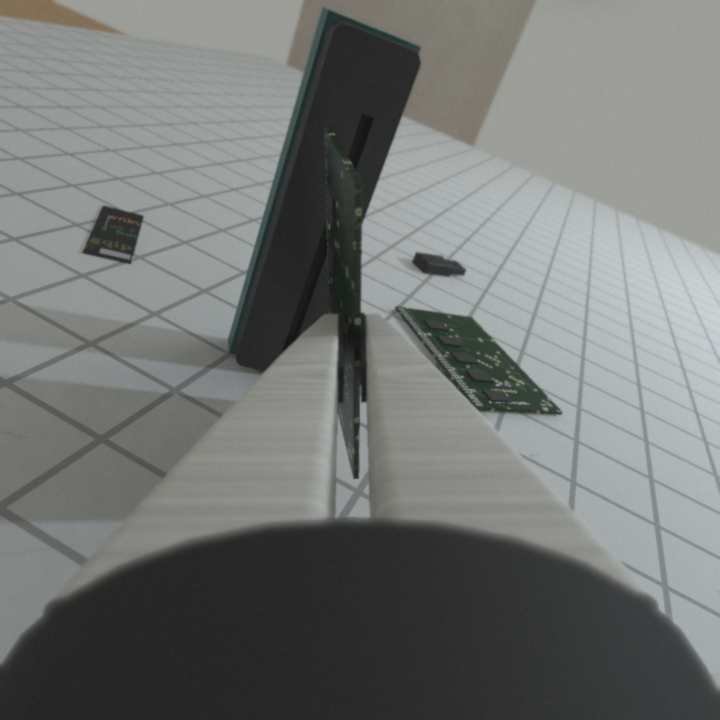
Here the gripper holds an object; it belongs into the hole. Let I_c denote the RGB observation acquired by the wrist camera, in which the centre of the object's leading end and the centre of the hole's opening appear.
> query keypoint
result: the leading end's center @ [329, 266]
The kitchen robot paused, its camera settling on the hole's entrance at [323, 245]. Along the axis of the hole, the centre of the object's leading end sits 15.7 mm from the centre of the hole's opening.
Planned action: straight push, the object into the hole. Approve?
No. Turn the object 19 degrees clockwise, as seen from its rear end. Then slide it straight in.
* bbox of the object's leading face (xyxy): [324, 133, 334, 373]
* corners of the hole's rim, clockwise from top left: [362, 113], [374, 118], [292, 353], [282, 351]
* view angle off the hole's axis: 25 degrees
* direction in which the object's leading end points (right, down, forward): [-0.17, -0.54, 0.82]
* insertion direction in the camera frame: [-0.21, -0.55, 0.81]
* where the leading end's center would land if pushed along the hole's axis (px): [321, 245]
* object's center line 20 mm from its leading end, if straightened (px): [342, 298]
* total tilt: 2 degrees
